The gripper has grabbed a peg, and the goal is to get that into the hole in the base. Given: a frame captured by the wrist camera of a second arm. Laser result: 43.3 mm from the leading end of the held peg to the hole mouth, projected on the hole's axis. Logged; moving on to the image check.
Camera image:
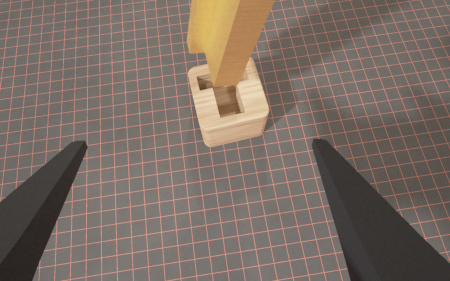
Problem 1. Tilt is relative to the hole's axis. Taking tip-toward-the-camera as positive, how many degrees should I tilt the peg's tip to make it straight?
-2 degrees
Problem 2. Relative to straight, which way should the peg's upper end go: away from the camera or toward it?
Its upper end should go toward the camera.
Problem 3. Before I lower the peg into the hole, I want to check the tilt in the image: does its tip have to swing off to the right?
Yes
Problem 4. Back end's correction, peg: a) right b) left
b
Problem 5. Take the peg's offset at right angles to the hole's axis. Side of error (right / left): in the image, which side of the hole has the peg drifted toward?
Left
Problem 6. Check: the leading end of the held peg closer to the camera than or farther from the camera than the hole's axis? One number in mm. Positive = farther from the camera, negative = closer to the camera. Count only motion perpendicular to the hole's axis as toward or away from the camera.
2
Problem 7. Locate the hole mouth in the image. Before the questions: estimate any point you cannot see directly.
[226, 92]
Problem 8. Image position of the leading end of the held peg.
[219, 62]
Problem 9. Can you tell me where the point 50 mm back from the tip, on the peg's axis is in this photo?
[234, 10]
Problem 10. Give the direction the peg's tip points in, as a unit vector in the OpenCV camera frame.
[-0.20, 0.38, 0.90]
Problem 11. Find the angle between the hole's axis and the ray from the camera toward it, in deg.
29°
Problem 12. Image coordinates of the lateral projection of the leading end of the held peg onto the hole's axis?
[225, 64]
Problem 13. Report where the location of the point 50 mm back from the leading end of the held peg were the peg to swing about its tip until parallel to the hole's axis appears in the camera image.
[216, 12]
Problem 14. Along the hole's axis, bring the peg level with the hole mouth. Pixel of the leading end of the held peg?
[221, 90]
